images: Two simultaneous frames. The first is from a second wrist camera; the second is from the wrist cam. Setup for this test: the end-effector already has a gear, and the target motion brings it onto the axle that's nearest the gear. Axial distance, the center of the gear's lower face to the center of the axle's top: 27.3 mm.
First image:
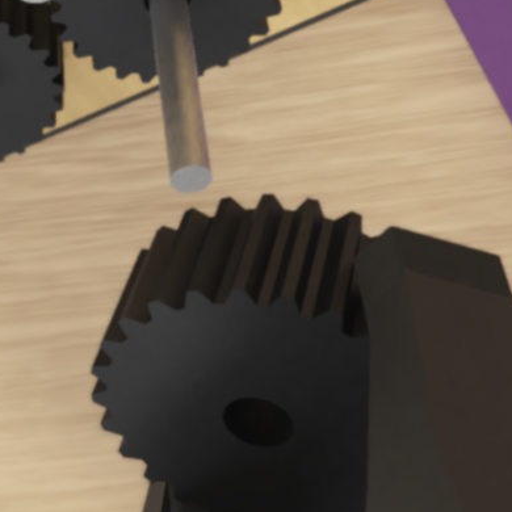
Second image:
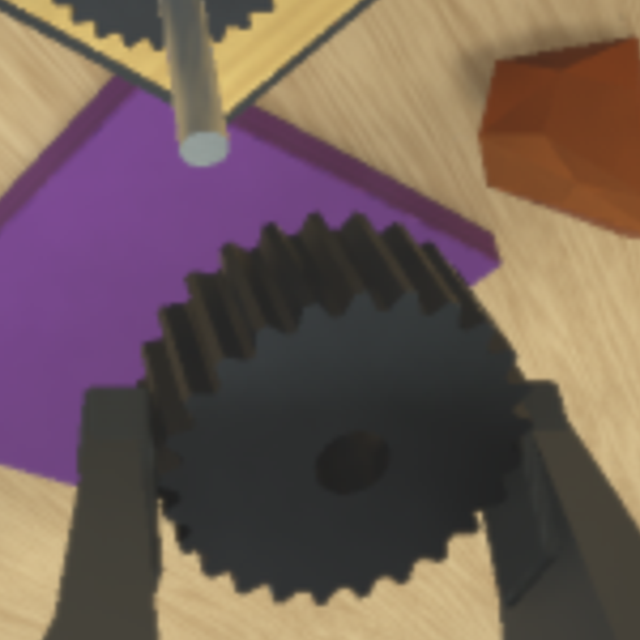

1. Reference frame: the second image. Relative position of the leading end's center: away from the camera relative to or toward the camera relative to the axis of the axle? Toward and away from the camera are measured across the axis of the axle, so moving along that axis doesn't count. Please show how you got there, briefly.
The second image: leading end at [311, 371], axle at [204, 148]
The first image: leading end at [283, 323], axle at [191, 179]
Let g be the gap along the axis, d the offset away from the second image's camera, and s the offset to the right in the second image
s ≈ 7.5 mm
In the second image it looks 24.0 mm out along the axis: 0.73 g + 0.68 d - 0.03 s = 24.0
In the first image it looks 8.2 mm across the axis (right is positive): 0.94 d + 0.33 s = 8.2
Solving: g = 27.5 mm, d = 6.1 mm
=> away
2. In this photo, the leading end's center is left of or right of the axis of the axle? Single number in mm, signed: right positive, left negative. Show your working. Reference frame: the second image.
Leading end at [311, 371], axle at [204, 148]
Gap along the axis ≈ 27.3 mm
Pushed straight on, it lands at [275, 173]
Its miss has a component of 65.8 px right
Scale that way ≈ 8.72 px/mm
Offset = 65.8 / 8.72 = 7.5 mm
=> 7.5
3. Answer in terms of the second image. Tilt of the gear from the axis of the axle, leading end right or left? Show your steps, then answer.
Leading end at [311, 371]
10 mm back along its center line: [337, 429]
If it were straight, that would be at [324, 456]
The difference has a component of 15.1 px right
At about 10.22 px/mm, that's 15.1 / 10.22 = 1.5 mm
Its back end leans asin(1.5 / 10) = 9° that way, so its leading end points left
=> left
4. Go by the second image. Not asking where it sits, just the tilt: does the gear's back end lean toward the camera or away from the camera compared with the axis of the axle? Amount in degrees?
22° toward
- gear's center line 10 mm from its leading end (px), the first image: [267, 385]
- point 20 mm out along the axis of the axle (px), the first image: [207, 303]
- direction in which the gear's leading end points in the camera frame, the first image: [0.35, -0.62, 0.70]
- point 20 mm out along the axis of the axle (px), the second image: [224, 291]
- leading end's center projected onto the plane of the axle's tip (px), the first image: [251, 145]
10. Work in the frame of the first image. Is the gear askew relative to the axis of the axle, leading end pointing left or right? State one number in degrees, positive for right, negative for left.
17
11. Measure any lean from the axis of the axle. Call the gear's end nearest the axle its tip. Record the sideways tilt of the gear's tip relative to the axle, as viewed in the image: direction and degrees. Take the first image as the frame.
Right, 17°
